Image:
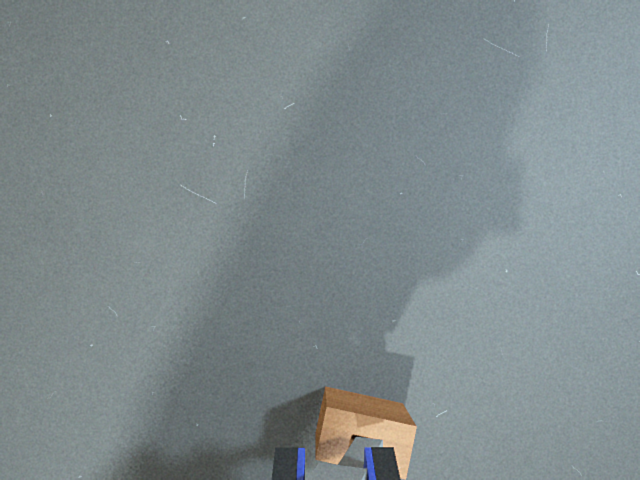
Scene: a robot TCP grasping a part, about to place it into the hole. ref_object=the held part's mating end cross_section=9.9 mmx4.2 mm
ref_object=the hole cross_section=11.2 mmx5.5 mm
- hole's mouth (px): [364, 444]
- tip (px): [369, 444]
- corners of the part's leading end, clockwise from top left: [355, 436], [382, 439], [383, 451], [355, 448]
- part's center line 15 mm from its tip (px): [360, 459]
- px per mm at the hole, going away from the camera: 2.7
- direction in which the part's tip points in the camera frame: [0.30, 0.08, 0.95]
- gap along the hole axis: 8 mm
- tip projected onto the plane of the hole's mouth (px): [366, 435]

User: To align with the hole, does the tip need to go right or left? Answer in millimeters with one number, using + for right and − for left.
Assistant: -2

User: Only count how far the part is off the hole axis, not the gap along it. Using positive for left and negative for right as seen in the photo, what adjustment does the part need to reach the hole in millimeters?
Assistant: +2 mm

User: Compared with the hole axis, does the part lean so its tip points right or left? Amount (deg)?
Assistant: 16.3 degrees right

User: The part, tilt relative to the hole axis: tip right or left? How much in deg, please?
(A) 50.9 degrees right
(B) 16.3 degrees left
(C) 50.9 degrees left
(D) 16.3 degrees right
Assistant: D

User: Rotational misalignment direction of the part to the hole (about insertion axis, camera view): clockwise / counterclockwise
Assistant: counterclockwise

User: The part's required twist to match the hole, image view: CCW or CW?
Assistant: CW

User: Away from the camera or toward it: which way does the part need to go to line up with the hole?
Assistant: away

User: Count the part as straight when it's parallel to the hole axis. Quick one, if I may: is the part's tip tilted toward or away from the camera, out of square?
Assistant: Away

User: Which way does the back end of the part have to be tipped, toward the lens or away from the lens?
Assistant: Away from the lens
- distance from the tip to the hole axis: 4 mm
